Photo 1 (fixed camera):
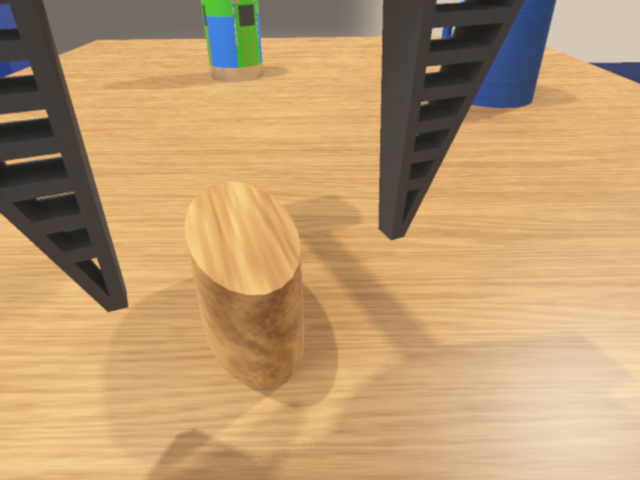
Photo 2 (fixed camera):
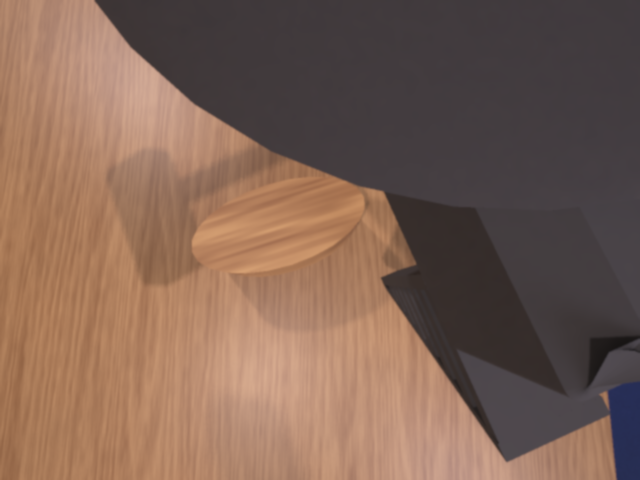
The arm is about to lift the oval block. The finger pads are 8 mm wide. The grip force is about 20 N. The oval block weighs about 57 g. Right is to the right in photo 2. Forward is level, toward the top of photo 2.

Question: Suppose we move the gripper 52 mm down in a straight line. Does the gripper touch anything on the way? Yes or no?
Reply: Yes
